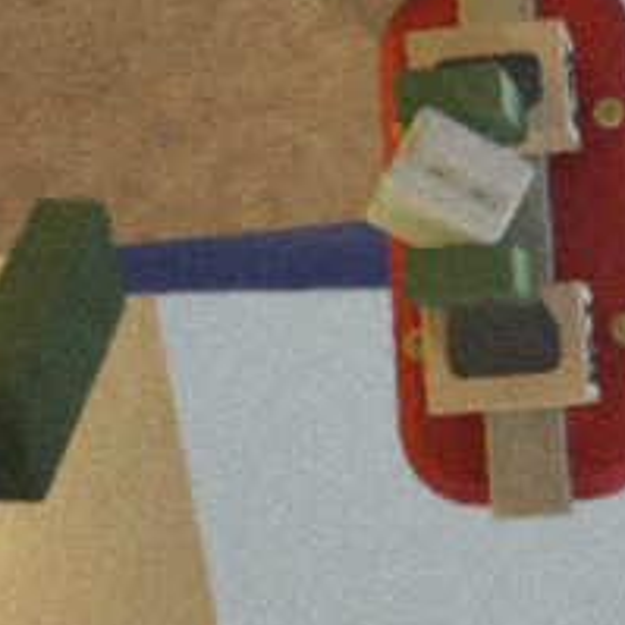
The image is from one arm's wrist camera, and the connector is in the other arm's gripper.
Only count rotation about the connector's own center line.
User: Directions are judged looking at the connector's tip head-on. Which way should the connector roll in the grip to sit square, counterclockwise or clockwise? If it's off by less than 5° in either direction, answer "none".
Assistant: Counterclockwise
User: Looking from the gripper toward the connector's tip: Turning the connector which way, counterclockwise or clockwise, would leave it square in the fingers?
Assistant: Clockwise
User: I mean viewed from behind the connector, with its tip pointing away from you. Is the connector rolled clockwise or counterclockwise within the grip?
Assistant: Counterclockwise
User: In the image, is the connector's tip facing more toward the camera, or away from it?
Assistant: Toward
